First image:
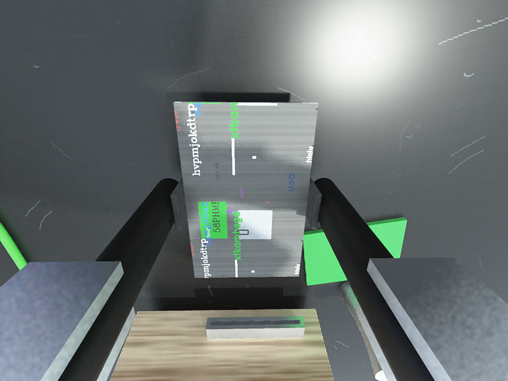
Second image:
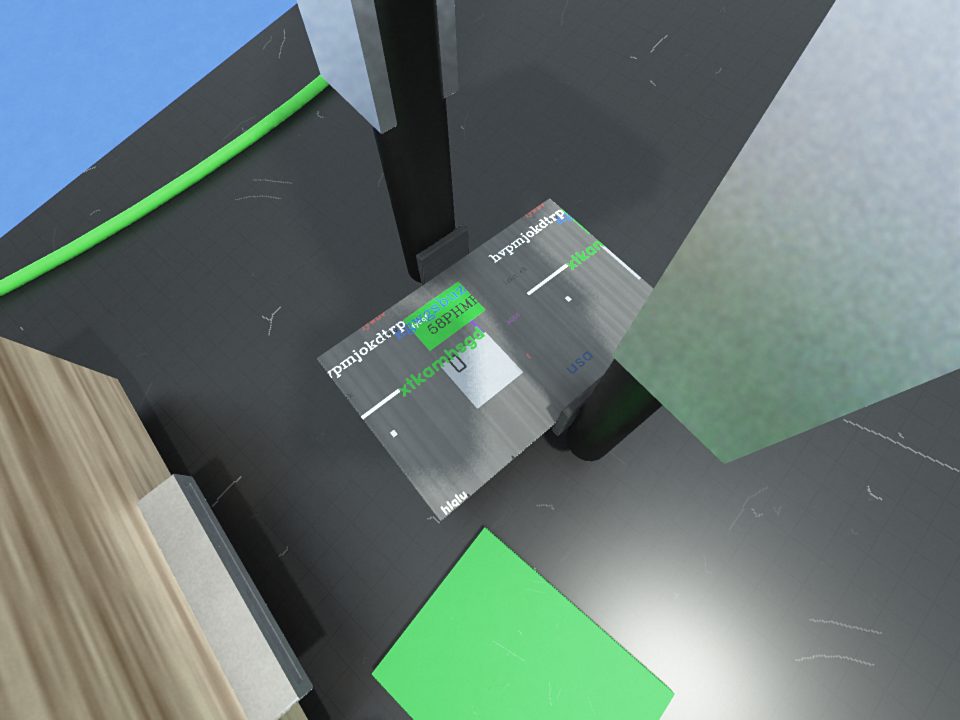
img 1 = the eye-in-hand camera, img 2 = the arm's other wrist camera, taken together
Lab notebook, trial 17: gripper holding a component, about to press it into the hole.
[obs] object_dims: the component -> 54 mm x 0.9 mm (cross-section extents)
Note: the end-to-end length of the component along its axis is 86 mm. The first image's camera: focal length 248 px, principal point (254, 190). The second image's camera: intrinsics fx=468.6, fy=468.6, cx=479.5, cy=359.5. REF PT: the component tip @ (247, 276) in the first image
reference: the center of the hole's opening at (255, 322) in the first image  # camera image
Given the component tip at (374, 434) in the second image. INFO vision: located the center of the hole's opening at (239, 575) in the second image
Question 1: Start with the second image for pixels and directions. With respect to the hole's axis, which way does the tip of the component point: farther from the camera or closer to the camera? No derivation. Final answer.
closer

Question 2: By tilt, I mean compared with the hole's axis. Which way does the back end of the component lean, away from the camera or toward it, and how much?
Away from the camera, 6 degrees.

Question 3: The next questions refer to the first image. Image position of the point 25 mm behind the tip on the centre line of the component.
(246, 237)

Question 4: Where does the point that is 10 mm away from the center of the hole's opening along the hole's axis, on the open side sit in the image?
(255, 312)

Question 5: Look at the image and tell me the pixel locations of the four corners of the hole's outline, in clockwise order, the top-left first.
(210, 321), (299, 319), (300, 323), (210, 325)

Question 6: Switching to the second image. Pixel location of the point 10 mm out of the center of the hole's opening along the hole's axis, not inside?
(274, 546)

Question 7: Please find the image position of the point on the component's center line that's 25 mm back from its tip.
(452, 375)

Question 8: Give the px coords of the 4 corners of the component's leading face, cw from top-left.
(319, 362), (320, 363), (437, 516), (436, 516)

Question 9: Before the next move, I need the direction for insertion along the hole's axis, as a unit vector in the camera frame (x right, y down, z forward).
[-0.76, 0.63, -0.15]

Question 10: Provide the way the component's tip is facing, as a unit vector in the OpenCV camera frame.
[-0.77, 0.59, -0.26]

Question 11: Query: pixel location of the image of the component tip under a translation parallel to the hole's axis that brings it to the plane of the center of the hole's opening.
(224, 556)

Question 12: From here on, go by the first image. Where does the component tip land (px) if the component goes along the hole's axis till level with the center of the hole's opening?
(246, 325)
